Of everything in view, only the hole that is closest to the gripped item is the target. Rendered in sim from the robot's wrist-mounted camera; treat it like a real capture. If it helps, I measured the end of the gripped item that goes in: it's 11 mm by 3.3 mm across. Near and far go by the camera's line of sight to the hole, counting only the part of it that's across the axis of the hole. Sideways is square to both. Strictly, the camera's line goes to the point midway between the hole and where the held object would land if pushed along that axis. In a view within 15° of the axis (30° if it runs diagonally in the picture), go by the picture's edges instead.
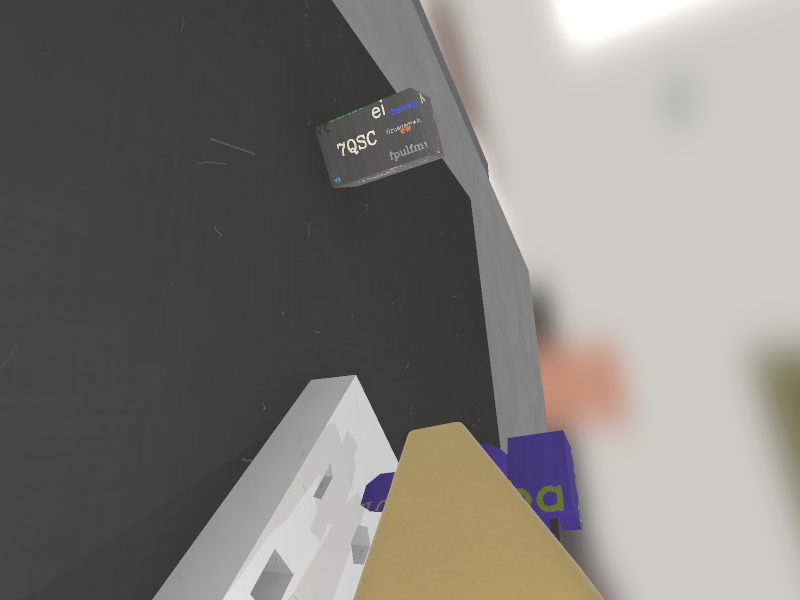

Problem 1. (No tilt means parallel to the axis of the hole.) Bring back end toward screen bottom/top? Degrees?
Toward screen bottom, 5°

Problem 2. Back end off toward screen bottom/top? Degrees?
Toward screen top, 5°

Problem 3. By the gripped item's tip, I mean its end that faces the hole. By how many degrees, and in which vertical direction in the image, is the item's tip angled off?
5° down

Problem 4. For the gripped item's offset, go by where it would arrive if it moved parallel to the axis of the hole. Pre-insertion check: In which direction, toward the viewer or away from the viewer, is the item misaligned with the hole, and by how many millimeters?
Away from the viewer, 3.3 mm

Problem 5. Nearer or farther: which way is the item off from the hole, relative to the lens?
Farther

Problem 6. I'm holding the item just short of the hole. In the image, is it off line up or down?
down

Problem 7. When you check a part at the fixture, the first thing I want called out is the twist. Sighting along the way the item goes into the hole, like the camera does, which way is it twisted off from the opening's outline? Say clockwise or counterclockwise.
counterclockwise

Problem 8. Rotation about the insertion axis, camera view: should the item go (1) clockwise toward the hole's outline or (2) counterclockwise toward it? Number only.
1

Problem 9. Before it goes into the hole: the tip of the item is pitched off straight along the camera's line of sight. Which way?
Away from the lens

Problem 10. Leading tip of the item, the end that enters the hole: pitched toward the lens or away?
Away

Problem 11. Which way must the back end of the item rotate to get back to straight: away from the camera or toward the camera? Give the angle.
Away from the camera, 3°
